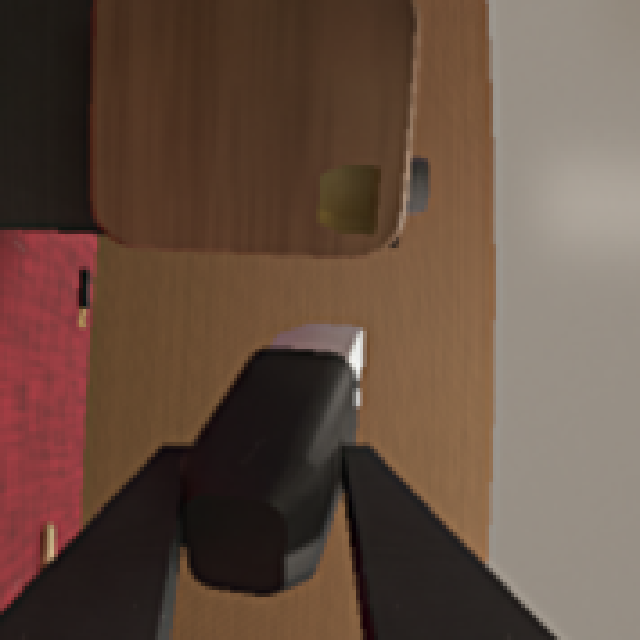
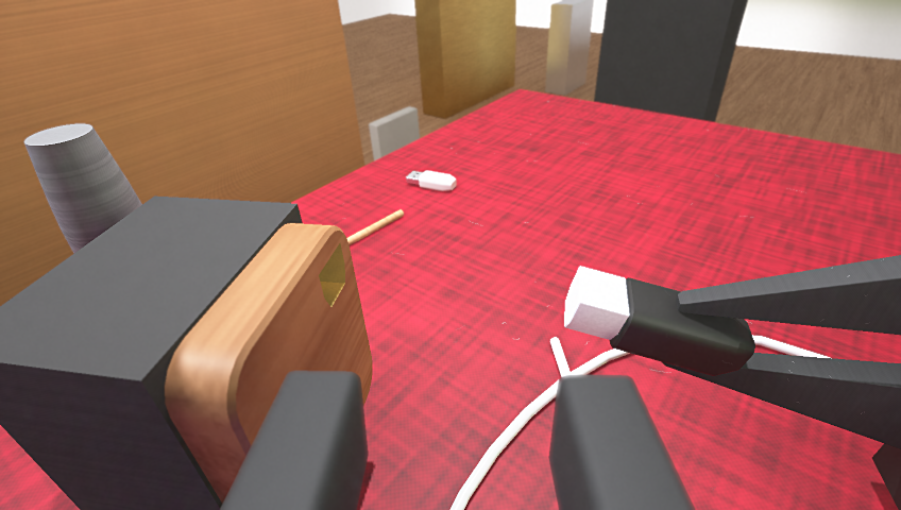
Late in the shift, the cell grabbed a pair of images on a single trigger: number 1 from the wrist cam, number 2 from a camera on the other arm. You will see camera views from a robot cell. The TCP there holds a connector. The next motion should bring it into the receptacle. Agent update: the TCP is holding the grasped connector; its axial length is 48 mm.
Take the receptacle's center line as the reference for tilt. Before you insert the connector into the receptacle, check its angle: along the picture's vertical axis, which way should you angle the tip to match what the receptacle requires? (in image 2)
Down
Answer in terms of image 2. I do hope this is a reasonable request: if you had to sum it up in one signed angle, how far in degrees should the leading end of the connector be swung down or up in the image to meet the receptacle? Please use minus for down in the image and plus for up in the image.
-11°
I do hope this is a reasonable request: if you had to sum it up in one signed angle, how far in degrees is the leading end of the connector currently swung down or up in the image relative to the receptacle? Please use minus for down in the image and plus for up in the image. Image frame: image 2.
+11°
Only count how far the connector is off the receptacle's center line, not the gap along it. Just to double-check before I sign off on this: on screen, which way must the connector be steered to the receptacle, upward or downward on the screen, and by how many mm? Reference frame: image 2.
Upward, 0.9 mm
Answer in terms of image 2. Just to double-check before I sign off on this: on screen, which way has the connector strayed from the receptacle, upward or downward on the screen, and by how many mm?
Downward, 0.9 mm
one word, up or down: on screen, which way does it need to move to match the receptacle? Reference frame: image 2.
up
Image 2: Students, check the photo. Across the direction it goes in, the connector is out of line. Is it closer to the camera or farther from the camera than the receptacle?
Farther
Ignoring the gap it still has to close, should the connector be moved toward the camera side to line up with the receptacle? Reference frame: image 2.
Yes
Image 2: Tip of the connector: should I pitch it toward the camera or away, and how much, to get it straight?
Away, 8°
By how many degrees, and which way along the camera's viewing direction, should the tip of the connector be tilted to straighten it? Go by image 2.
8° away from the camera
